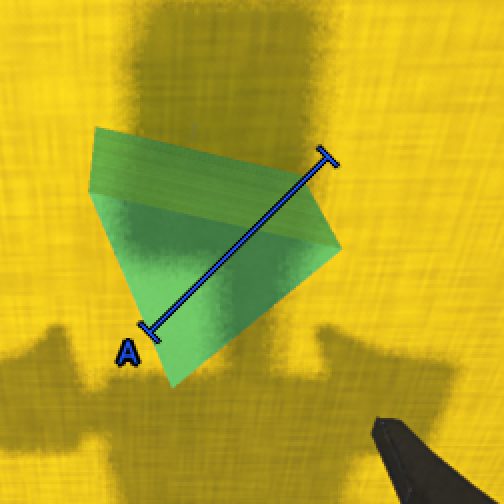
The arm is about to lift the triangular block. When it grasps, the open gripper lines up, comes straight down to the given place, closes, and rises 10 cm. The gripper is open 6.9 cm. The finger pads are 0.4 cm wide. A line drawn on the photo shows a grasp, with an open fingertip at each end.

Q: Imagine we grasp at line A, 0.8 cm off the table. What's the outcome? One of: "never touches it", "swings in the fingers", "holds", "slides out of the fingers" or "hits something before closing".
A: holds
